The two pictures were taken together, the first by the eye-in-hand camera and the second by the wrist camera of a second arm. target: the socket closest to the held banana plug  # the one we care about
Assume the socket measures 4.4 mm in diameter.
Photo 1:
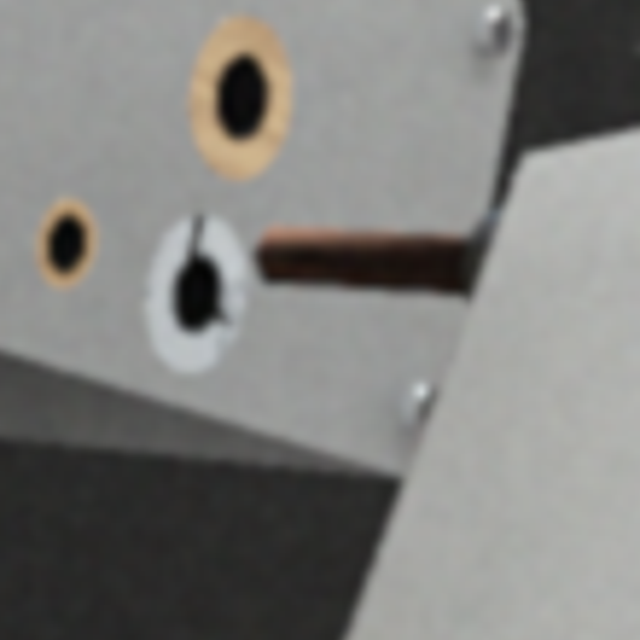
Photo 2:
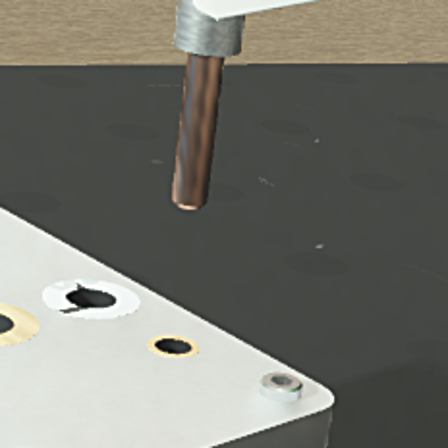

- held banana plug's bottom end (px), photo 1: [266, 254]
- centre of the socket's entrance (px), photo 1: [66, 244]
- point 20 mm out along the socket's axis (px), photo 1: [297, 257]
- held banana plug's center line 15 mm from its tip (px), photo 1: [453, 265]
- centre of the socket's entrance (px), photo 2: [173, 346]
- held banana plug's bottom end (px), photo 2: [188, 205]
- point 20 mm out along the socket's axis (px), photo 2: [192, 183]
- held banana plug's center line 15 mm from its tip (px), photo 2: [204, 74]
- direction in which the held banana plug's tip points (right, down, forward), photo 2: [-0.14, 0.92, 0.36]
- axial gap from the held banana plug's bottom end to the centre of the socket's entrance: 17 mm
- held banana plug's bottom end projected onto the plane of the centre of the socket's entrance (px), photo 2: [172, 346]
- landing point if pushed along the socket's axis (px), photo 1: [67, 243]

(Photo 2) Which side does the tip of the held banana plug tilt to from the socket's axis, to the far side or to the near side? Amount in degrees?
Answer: 0°
